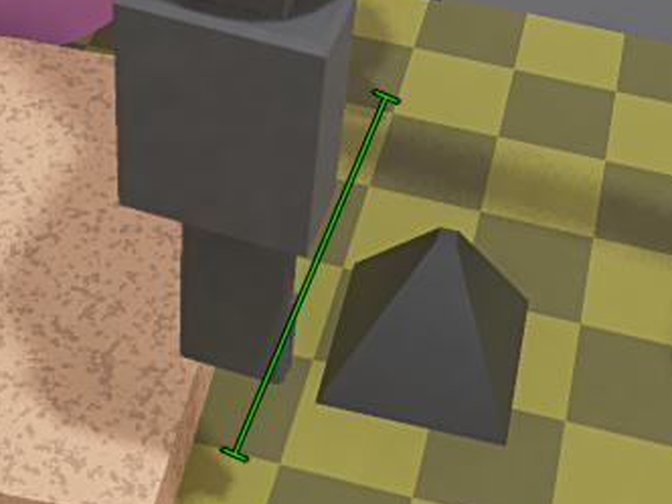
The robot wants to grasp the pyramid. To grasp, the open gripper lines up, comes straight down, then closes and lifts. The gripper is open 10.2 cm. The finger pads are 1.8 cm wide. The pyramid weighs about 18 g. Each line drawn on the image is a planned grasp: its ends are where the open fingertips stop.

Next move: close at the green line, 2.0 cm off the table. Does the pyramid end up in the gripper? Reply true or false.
false
